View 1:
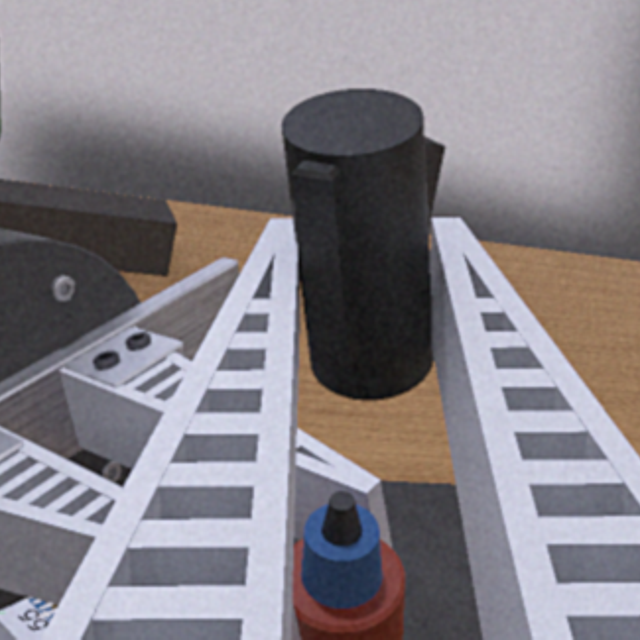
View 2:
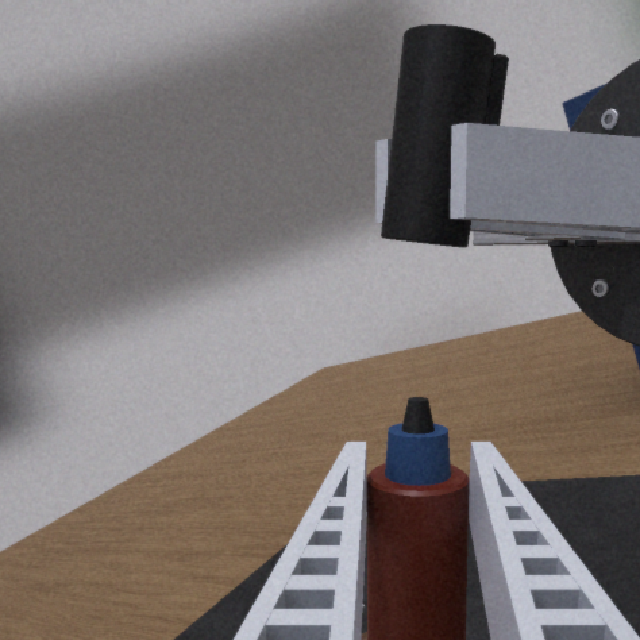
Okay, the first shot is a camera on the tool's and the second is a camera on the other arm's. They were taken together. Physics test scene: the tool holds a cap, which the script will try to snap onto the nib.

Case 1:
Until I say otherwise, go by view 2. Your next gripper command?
Tilt the cap's tail end 6.7° to the left, pivoting on its leading end. Move the cap 0.7 mm to the left and 5.3 mm nearer to the camera. Then slide it straight on.
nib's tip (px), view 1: (342, 500)
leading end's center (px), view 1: (371, 358)
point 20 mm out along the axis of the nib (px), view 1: (342, 377)
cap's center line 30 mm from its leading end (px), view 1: (353, 139)
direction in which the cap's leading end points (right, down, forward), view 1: [0.09, 0.89, 0.45]
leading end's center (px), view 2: (424, 243)
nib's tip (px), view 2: (418, 399)
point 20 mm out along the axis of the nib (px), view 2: (419, 280)
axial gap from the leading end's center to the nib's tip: 26.1 mm
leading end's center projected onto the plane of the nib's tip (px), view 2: (422, 392)
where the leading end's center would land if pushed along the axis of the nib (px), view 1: (368, 523)
